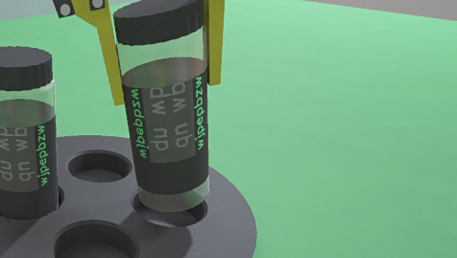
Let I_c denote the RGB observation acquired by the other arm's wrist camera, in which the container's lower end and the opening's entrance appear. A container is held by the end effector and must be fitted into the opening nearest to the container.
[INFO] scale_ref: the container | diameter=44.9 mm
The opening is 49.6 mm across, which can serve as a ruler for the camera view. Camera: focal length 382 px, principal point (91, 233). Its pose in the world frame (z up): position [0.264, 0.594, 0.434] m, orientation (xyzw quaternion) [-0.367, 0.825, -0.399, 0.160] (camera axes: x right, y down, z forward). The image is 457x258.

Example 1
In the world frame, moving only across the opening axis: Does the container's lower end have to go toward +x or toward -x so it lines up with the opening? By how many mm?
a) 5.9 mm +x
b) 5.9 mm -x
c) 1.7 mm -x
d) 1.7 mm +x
a
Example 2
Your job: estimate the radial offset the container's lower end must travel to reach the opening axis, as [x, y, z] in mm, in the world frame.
[5.9, -5.6, 0.0]
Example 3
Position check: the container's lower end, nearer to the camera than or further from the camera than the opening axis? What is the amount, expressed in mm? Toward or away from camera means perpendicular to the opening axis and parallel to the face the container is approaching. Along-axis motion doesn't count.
7.9 mm nearer
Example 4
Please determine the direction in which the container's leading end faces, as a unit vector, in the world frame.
[-0.16, -0.17, -0.97]
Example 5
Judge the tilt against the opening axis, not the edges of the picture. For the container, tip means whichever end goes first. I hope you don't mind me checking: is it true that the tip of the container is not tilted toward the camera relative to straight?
Yes
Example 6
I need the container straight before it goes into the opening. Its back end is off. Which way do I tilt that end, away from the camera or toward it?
Away from the camera.
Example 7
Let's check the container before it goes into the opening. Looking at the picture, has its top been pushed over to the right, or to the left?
Left
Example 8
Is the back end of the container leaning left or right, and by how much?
Left, 13°
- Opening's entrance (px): (168, 203)
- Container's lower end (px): (173, 193)
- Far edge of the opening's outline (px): (172, 185)
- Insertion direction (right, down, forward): [-0.03, 0.78, 0.63]
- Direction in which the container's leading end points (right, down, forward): [0.21, 0.76, 0.62]
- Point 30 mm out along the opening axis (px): (175, 164)
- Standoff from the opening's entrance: 13.4 mm
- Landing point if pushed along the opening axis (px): (170, 210)
